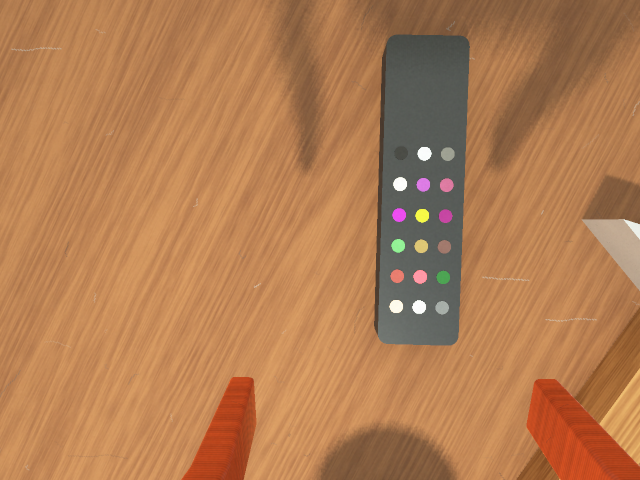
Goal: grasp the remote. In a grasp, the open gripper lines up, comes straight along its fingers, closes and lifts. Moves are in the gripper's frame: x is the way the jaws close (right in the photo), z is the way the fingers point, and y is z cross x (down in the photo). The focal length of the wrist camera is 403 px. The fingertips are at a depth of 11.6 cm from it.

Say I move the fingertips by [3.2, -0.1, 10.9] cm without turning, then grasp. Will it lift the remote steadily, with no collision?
Yes

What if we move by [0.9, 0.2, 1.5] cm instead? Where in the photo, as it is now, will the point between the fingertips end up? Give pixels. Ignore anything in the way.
[411, 377]

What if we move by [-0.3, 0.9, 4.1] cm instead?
[365, 351]
